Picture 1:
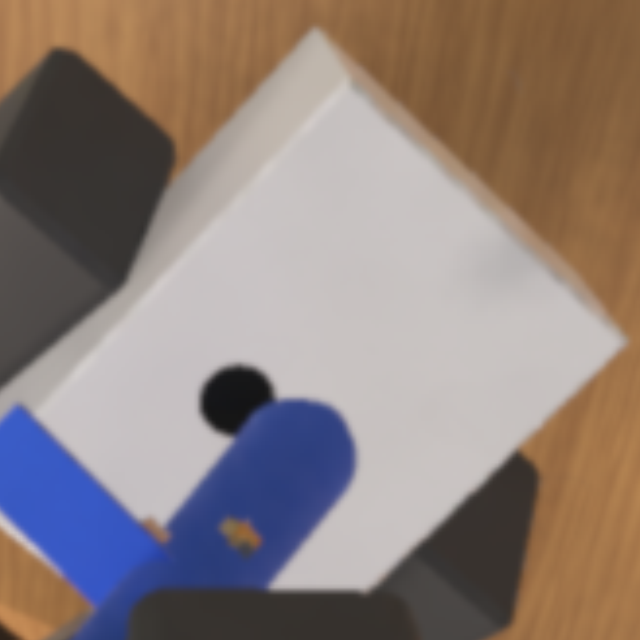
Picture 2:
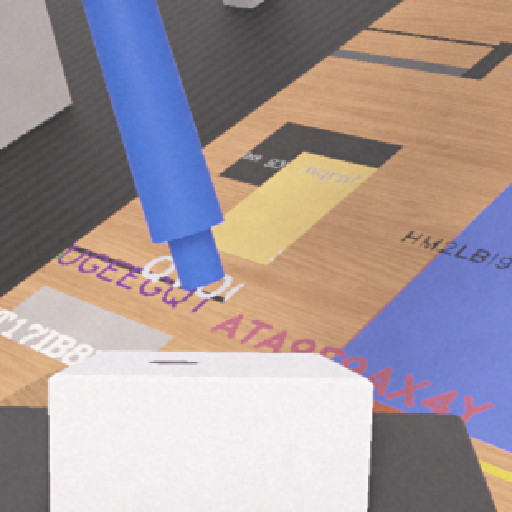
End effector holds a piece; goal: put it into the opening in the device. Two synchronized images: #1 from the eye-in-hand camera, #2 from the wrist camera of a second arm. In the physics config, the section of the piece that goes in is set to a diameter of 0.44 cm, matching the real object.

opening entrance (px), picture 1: (237,400)
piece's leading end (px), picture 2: (203,283)
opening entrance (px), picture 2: (173,362)

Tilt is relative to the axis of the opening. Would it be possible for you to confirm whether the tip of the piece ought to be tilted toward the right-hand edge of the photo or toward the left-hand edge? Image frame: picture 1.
It ought to be tilted toward the left-hand edge.
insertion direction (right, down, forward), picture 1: [0.00, -0.46, 0.89]
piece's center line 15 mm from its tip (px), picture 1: (259,503)
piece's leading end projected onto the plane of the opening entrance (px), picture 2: (202,360)
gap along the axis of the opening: 7.5 mm
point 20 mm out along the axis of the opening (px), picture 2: (176,143)
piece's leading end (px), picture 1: (315,434)
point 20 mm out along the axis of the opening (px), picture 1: (271,520)

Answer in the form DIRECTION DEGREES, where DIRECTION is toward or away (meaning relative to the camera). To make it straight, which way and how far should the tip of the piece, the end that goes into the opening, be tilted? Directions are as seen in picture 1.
toward 11

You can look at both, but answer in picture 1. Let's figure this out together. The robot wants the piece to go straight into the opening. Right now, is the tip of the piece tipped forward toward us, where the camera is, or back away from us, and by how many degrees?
Back away from us, 11 degrees.
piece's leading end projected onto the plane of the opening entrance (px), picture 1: (300,393)
